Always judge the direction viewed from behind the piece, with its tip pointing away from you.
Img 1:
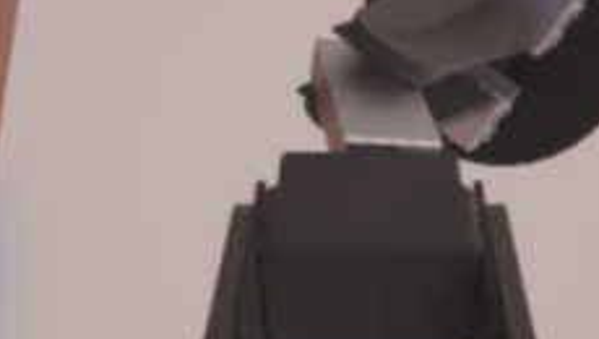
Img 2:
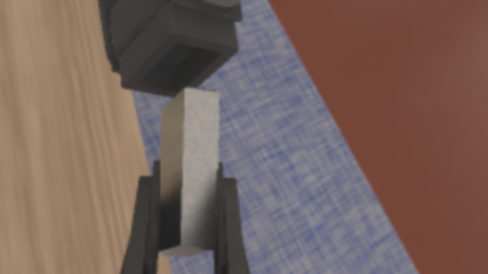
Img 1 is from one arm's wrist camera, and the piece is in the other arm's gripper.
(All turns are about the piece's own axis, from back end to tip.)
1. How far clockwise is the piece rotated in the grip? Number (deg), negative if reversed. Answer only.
20
